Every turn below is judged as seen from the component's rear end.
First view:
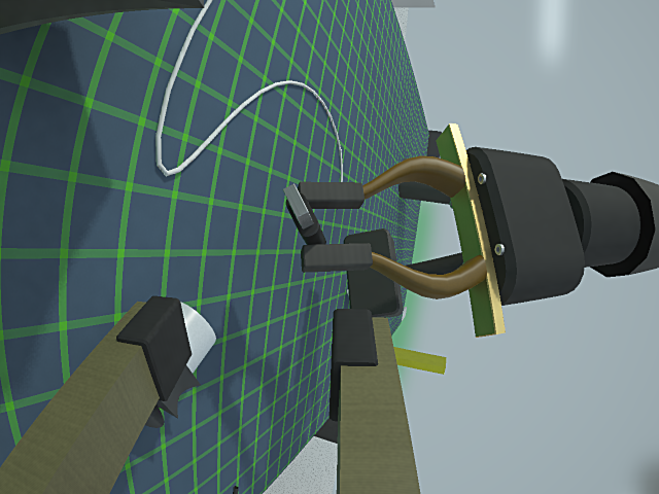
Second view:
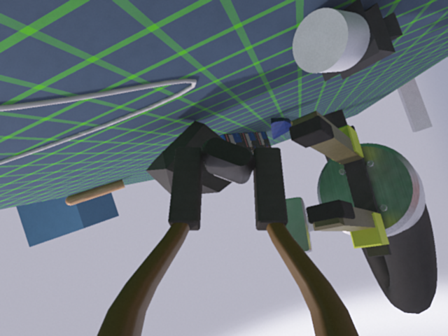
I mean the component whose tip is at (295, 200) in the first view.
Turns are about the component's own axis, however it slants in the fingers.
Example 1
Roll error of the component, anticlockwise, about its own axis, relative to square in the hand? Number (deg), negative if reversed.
-21
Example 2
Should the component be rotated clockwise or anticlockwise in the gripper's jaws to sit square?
Anticlockwise
